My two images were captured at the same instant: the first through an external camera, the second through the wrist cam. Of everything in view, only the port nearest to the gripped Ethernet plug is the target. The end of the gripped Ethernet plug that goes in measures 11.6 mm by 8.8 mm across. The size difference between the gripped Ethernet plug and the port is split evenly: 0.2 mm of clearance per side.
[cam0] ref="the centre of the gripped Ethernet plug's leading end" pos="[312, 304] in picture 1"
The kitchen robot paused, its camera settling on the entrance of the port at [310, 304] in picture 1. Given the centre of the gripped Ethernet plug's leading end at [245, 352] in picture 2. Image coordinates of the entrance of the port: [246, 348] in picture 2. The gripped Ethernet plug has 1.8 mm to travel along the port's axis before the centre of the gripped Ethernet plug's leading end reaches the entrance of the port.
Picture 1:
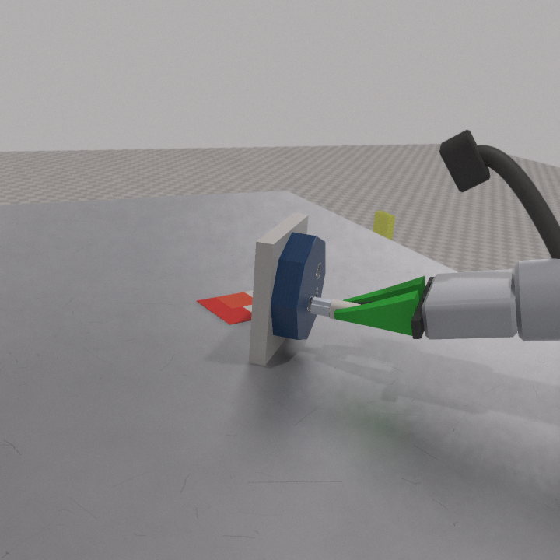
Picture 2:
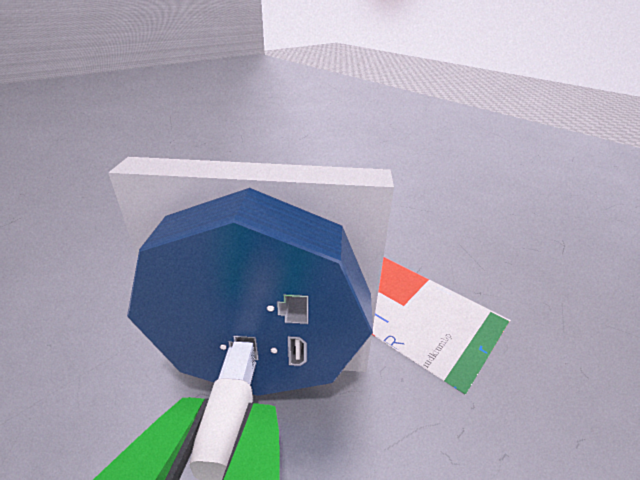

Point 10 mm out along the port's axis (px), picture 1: [322, 306]
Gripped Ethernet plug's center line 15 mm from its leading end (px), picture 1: [331, 308]
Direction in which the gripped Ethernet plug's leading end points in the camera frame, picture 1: [-0.95, -0.18, 0.26]
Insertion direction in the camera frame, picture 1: [-0.95, -0.17, 0.26]
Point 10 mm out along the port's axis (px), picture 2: [239, 372]
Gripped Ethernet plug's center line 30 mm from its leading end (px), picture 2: [220, 437]
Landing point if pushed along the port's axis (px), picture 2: [246, 348]
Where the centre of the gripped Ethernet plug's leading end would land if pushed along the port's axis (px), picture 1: [310, 304]
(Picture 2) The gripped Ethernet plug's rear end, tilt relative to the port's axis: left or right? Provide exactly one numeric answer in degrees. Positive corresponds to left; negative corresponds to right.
0
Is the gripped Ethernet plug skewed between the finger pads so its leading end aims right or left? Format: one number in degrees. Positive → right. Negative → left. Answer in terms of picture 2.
-1
